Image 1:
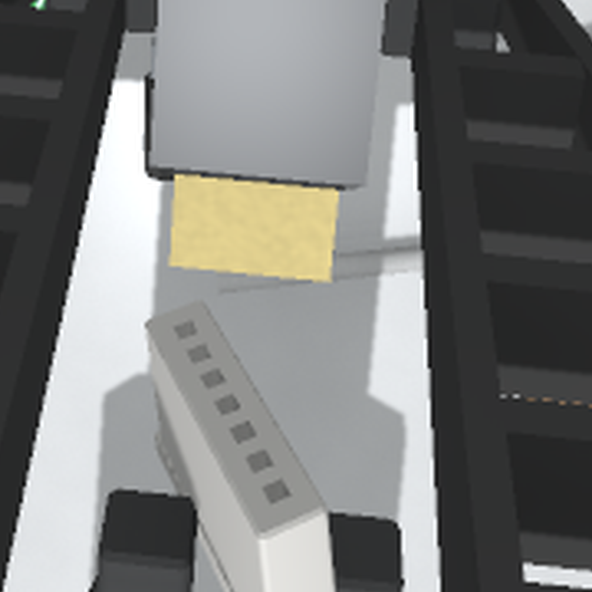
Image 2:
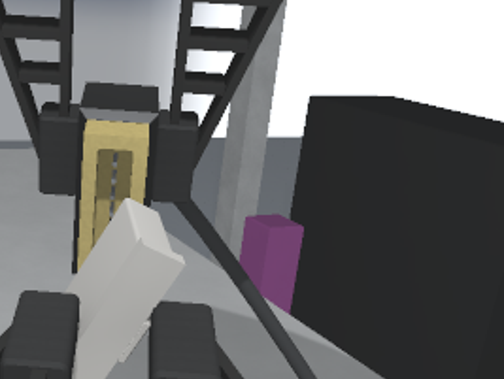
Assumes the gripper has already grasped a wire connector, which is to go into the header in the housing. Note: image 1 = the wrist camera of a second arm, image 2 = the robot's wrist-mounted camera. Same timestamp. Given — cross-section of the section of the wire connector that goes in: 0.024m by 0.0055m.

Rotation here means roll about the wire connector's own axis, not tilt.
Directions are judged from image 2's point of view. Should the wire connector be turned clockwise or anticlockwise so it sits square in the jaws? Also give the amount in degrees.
27 degrees anticlockwise
